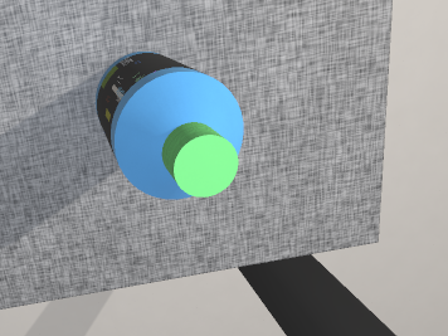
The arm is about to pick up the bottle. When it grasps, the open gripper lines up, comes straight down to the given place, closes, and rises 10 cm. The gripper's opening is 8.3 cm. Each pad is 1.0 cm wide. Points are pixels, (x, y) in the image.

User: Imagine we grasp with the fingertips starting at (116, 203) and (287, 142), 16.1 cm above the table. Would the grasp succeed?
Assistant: Yes.
